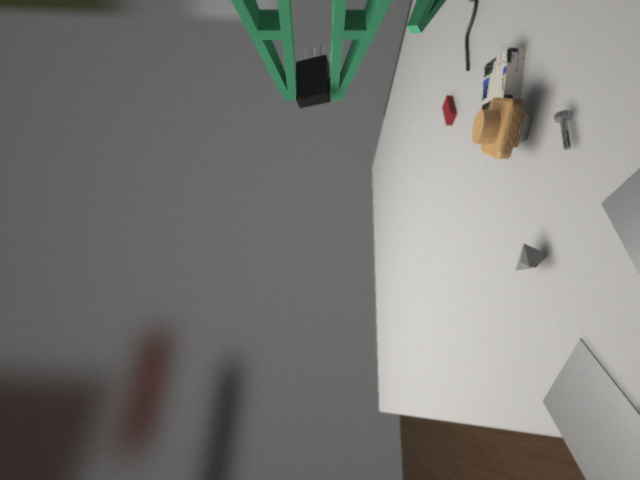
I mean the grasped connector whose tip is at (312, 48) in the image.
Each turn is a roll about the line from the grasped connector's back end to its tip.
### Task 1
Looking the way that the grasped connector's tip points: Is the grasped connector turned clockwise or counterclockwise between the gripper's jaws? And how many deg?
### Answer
counterclockwise, 16°
